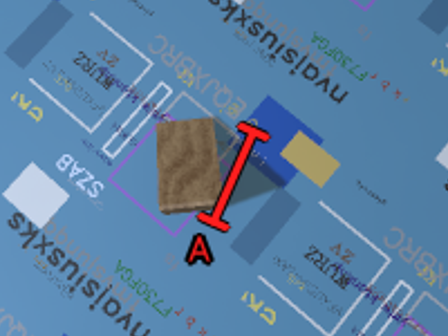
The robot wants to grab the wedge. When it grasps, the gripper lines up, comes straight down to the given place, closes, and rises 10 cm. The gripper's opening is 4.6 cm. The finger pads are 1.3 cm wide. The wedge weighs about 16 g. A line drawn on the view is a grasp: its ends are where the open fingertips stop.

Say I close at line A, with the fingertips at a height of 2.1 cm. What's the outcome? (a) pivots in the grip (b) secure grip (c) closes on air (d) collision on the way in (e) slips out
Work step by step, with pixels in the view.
Open fingertips: [213, 221] and [253, 131]
Way in: clear.
The fingers overlap it by 1.4 cm from their tips.
They meet a corner or a slope.
That's too steep for friction to hold.
Answer: e
